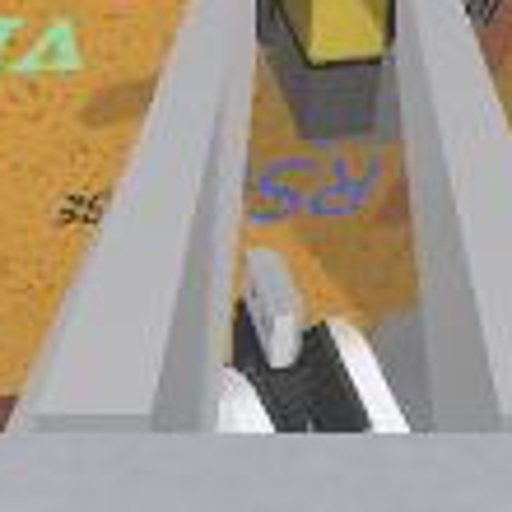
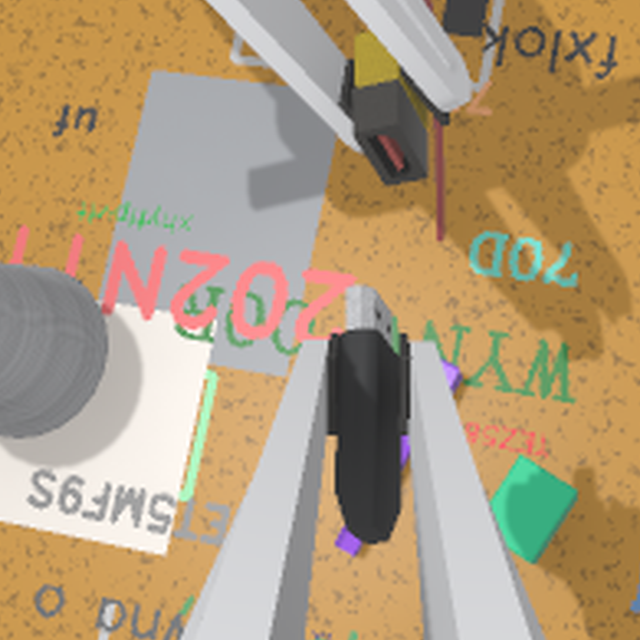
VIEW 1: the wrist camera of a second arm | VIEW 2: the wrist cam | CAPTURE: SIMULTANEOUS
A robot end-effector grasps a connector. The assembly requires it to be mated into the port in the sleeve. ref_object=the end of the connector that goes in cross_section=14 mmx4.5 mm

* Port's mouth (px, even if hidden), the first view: (318, 93)
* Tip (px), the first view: (276, 280)
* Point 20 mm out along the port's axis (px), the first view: (308, 220)
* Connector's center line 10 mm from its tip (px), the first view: (272, 336)
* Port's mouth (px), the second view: (391, 156)
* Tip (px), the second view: (371, 301)
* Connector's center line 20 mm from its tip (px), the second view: (370, 405)
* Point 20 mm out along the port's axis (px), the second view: (390, 249)
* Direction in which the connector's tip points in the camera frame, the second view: [0.01, -0.92, 0.39]
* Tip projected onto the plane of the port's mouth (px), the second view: (374, 161)
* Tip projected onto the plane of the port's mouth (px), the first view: (289, 94)

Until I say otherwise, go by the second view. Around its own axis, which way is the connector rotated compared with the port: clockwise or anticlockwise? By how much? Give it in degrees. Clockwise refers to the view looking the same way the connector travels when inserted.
2° clockwise

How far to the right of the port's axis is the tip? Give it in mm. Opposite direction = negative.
-3.3

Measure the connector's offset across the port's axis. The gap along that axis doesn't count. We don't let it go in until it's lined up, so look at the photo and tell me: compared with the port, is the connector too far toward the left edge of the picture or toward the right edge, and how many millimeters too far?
Toward the left edge, 3.3 mm

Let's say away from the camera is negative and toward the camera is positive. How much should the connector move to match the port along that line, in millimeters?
+1.6 mm

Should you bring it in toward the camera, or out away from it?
In toward the camera

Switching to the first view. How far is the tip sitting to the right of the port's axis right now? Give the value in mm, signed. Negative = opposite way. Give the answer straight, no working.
-3.6

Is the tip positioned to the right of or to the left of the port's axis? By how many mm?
3.6 mm left
